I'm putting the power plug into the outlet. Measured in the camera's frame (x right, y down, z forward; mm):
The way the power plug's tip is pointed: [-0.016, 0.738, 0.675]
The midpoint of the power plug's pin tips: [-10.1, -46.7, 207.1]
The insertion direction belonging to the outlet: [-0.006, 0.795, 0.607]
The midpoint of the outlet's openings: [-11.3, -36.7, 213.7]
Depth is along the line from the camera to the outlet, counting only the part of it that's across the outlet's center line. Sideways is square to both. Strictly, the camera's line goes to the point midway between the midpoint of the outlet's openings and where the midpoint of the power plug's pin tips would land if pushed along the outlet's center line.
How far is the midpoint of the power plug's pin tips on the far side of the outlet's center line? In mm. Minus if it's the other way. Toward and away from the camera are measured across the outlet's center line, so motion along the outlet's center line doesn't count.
1

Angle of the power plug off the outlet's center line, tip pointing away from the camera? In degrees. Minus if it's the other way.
5.1

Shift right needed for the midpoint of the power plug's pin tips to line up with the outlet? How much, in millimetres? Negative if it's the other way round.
-1
